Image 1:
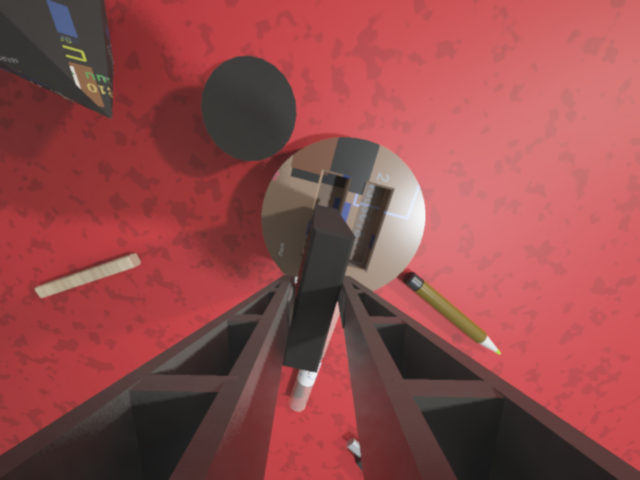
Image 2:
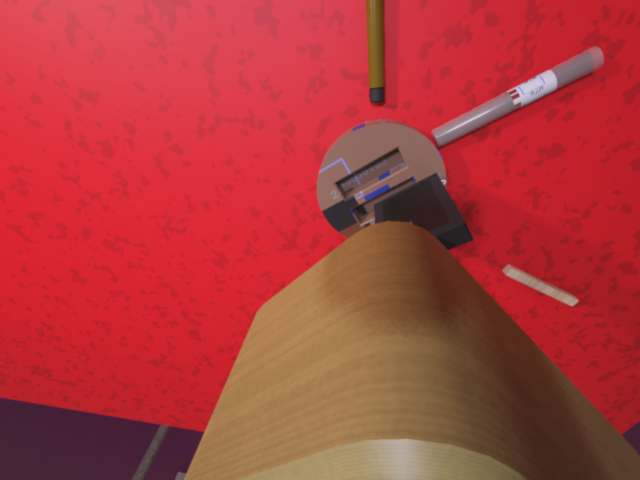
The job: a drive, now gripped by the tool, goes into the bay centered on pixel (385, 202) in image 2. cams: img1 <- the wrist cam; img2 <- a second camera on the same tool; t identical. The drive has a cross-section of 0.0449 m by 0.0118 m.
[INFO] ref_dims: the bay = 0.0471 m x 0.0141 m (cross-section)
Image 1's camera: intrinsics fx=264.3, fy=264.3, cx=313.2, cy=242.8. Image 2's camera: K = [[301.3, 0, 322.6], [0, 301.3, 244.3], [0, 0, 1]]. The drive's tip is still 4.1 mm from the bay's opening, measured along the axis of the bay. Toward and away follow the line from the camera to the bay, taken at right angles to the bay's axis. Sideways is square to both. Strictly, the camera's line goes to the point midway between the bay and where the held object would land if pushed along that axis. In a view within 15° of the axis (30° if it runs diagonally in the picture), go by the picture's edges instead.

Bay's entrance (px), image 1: [325, 218]
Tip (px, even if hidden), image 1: [316, 246]
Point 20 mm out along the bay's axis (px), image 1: [325, 226]
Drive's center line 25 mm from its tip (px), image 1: [315, 260]
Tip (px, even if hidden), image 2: [407, 195]
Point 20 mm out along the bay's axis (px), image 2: [388, 214]
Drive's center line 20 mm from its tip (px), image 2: [411, 207]
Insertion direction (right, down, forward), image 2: [0.08, -0.51, 0.86]
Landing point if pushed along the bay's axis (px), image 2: [406, 193]
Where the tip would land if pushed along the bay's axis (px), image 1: [316, 244]
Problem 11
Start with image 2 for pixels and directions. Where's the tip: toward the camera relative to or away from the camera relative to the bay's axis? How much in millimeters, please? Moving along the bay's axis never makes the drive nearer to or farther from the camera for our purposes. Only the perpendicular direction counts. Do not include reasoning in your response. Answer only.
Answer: Toward, 1 mm
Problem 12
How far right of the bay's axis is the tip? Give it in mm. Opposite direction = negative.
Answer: 16
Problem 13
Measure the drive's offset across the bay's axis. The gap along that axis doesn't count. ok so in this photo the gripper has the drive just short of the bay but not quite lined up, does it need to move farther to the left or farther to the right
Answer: farther to the left
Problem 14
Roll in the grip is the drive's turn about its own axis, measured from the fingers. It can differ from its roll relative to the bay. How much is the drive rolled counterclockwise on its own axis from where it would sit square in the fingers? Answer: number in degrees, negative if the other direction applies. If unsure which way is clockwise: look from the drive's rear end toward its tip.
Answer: -13
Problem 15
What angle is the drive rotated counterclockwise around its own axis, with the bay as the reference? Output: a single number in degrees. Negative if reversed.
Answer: 1
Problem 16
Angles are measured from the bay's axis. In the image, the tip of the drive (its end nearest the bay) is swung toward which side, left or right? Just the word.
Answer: right
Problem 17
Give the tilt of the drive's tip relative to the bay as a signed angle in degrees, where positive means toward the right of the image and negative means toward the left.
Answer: +3°
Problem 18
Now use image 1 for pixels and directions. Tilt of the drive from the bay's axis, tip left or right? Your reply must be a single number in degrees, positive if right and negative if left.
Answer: -1
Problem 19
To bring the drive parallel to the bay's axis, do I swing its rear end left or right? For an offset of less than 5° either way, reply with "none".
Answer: none
